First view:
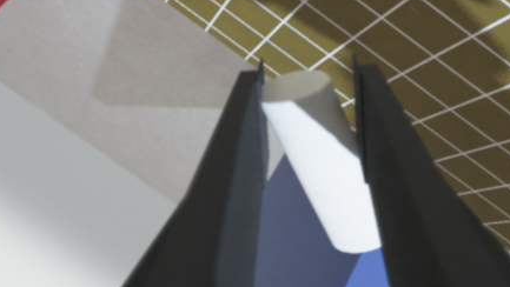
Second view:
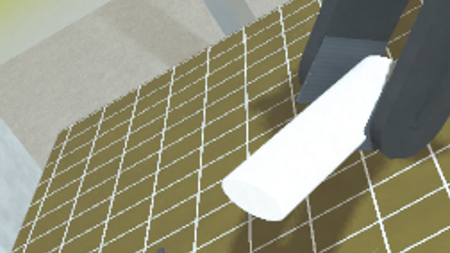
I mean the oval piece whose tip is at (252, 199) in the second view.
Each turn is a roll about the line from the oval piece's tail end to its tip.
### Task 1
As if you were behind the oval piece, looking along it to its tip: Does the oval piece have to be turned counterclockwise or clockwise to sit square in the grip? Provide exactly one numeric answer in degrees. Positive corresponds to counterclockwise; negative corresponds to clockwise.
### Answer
4
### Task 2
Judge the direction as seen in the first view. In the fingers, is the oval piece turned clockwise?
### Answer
yes
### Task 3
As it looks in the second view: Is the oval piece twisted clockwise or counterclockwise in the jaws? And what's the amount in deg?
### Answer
counterclockwise, 4 degrees
